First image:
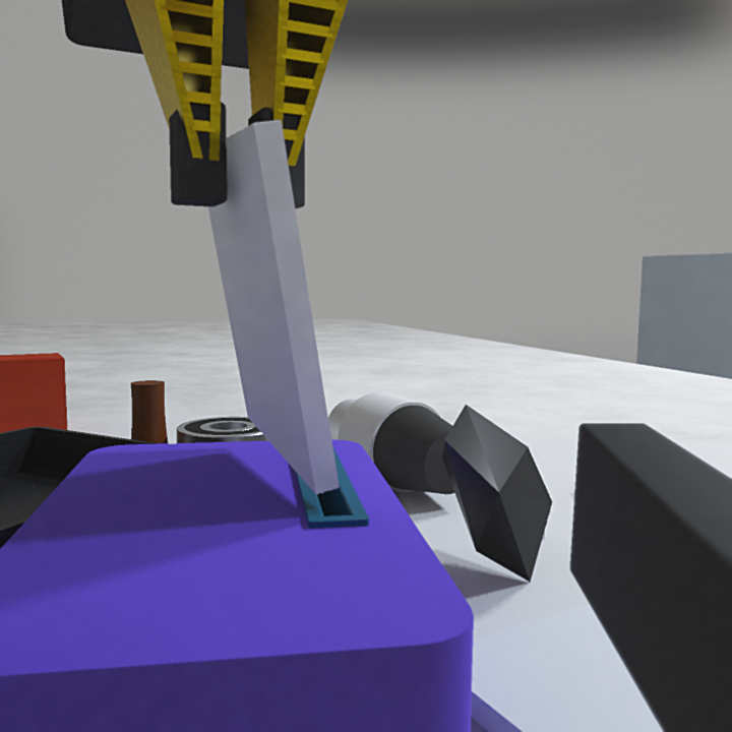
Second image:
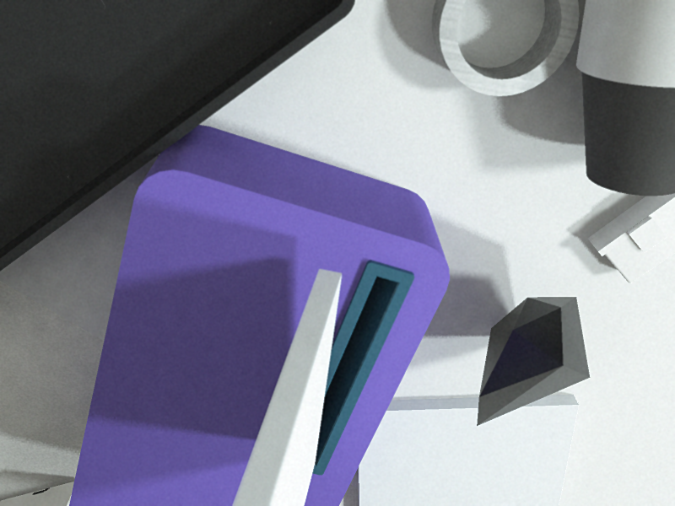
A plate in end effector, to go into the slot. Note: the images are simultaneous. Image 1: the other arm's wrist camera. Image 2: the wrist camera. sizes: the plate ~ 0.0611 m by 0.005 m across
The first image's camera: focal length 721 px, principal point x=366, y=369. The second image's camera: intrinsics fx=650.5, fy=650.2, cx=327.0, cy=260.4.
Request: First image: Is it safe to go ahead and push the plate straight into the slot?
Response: No. Tilt the plate's rear end 9° to the right and 7° further from the camera, pivoting on its leading end. Turn it 12° clockwise, as seen from its rear end. Shift the plate 8.4 mm to the right and 2.8 mm nearer to the camera. Then slide it straight in.

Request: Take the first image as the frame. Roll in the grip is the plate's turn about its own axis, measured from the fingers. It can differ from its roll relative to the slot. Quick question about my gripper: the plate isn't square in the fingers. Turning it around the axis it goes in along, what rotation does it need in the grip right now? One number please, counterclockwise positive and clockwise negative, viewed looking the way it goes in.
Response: 4°

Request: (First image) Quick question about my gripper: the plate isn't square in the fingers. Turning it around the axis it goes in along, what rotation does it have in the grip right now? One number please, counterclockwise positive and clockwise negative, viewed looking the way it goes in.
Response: -4°
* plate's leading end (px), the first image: x=286, y=447
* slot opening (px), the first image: x=321, y=473
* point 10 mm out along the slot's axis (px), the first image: x=322, y=431
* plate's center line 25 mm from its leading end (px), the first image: x=268, y=345
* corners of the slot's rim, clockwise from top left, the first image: x=301, y=443, x=320, y=443, x=351, y=514, x=323, y=515
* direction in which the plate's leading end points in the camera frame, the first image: [0.14, 0.96, 0.25]
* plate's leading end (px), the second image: x=316, y=375
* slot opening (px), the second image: x=343, y=379
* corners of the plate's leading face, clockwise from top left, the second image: x=319, y=268, x=342, y=272, x=314, y=462, x=296, y=458
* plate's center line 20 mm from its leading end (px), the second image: x=298, y=437
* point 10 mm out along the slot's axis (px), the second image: x=344, y=406
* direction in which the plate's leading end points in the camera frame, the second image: [0.18, -0.52, 0.84]
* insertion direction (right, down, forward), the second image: [-0.01, -0.48, 0.88]
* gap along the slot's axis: 5.6 mm
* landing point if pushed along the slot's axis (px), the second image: x=317, y=361
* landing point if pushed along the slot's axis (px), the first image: x=286, y=470
